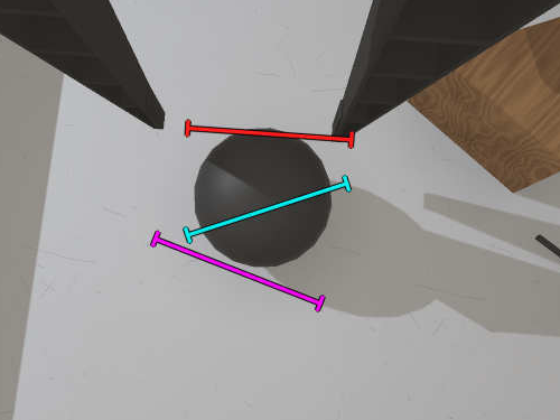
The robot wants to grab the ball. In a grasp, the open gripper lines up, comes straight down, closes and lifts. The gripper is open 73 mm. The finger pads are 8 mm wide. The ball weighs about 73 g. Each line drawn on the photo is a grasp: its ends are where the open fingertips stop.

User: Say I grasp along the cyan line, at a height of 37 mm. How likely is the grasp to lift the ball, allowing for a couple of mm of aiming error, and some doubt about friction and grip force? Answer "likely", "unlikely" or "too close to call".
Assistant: likely
